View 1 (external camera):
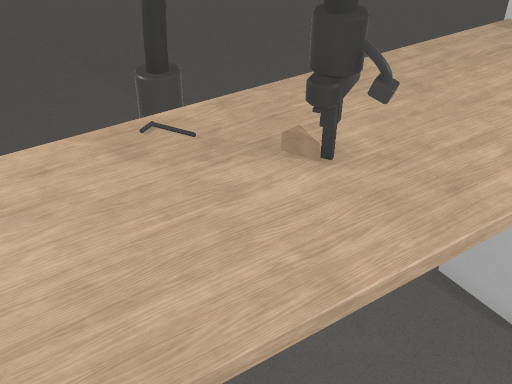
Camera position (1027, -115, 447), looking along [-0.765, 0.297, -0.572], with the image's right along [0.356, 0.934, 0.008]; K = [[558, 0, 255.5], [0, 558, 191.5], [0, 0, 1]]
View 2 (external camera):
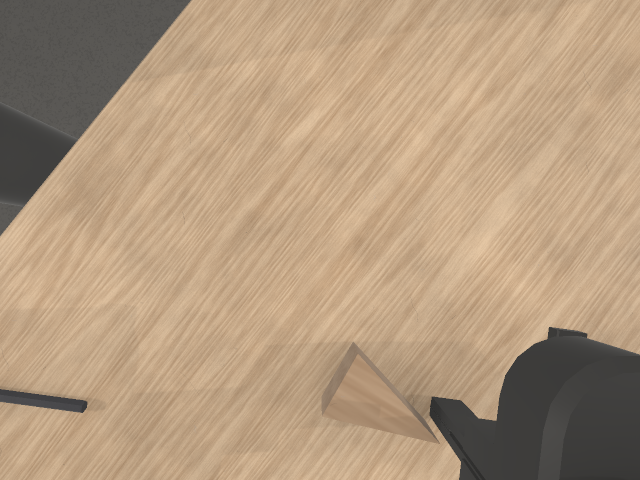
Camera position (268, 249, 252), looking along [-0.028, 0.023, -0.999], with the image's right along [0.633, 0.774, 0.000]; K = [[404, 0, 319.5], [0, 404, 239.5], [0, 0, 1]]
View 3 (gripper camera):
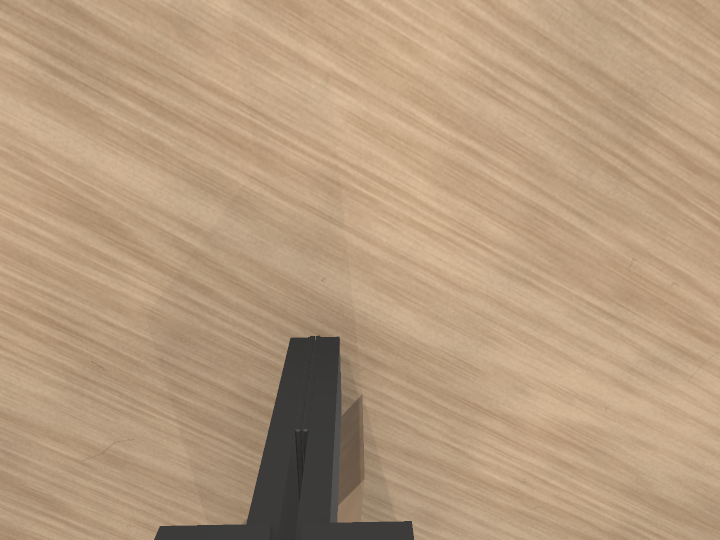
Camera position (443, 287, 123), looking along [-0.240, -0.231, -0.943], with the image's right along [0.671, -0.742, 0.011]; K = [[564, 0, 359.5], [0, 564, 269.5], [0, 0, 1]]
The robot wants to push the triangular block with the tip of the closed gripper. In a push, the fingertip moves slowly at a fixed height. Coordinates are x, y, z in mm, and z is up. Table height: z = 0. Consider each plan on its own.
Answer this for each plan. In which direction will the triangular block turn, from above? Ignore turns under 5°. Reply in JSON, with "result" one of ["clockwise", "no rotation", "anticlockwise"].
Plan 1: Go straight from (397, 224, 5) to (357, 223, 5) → {"result": "anticlockwise"}
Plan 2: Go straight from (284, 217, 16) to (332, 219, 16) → {"result": "no rotation"}
